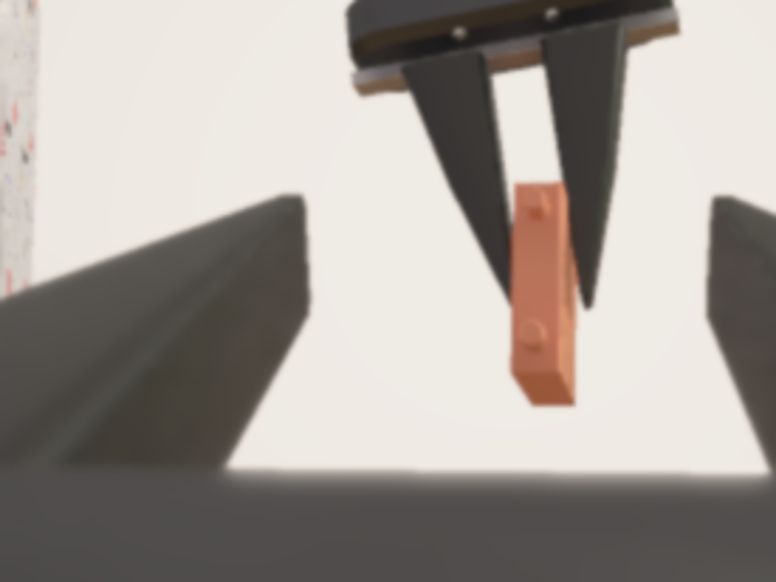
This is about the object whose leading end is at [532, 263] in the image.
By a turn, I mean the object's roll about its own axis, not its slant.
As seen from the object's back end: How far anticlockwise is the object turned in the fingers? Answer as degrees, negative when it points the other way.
+8.8
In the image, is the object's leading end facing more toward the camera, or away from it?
Toward
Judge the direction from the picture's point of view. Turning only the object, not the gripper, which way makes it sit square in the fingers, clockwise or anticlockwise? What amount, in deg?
8.8 degrees anticlockwise
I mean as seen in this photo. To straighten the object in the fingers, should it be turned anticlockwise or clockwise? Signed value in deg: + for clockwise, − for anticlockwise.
-8.8
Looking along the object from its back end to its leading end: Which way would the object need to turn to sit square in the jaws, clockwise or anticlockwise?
Clockwise
